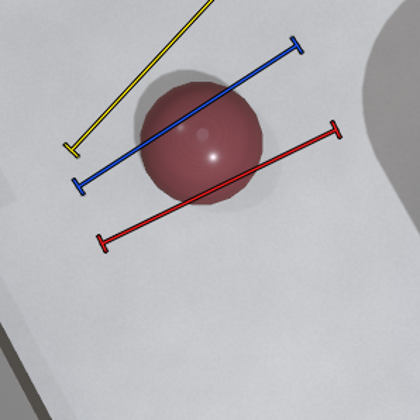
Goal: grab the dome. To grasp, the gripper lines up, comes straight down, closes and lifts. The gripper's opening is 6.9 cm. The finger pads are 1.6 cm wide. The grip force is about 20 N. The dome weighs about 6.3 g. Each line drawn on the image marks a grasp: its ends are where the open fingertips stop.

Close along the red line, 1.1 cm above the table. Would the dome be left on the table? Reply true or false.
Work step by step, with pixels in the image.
Open fingertips: [102, 243] and [336, 129]
Way in: clear.
The fingers overlap it by 0.6 cm from their tips.
They meet a corner or a slope.
That's too steep for friction to hold.
Answer: true
